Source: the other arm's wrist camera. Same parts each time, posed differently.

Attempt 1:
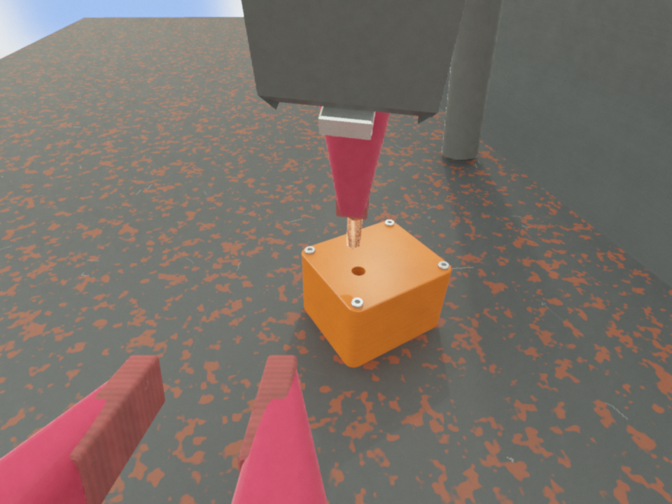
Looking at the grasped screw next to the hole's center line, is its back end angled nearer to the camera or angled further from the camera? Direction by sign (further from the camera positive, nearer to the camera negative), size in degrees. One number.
-17

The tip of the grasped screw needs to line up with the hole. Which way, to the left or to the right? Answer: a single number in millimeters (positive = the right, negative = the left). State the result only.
4
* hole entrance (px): [358, 271]

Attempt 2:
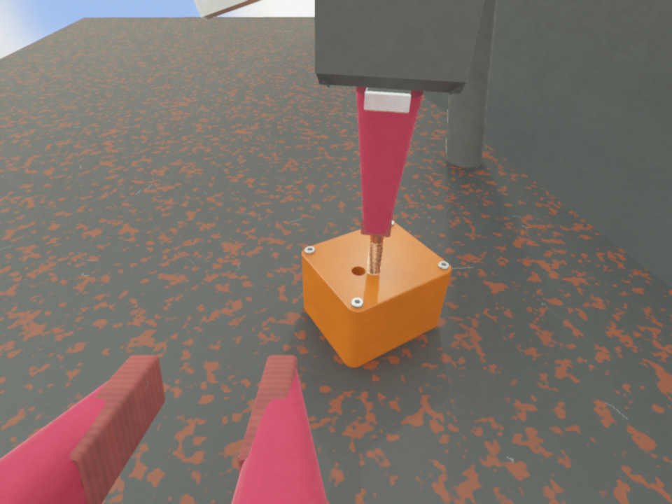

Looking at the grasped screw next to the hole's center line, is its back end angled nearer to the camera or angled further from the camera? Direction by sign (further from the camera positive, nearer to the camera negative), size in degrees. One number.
-6

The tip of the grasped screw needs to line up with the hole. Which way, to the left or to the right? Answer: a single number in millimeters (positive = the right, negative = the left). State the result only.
-9
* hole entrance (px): [358, 271]

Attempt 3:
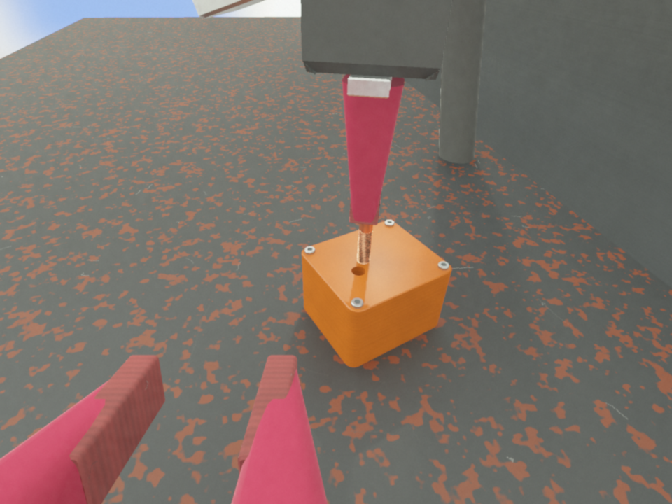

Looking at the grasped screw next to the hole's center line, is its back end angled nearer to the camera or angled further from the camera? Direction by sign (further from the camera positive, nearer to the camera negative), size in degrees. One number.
-5

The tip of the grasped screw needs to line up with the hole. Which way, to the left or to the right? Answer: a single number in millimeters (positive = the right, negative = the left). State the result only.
-2
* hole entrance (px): [358, 271]
